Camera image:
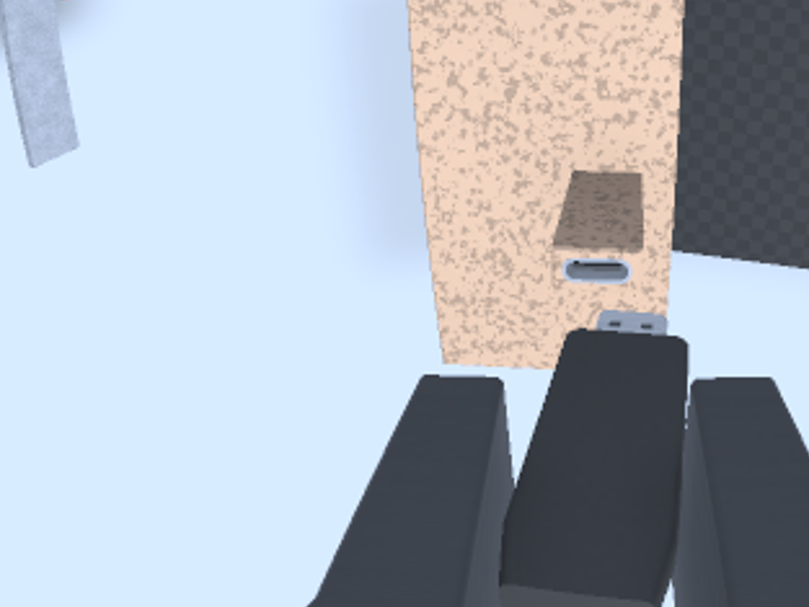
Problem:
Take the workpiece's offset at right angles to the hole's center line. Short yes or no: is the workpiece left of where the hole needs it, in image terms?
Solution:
No

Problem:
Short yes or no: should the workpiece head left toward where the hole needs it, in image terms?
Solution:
Yes

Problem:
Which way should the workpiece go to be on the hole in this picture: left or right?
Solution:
left

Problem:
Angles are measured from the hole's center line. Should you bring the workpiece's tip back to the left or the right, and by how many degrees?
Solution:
The left, 5°

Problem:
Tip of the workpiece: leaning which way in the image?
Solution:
Right

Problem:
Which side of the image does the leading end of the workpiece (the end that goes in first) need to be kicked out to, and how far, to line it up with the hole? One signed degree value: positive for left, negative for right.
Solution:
5°
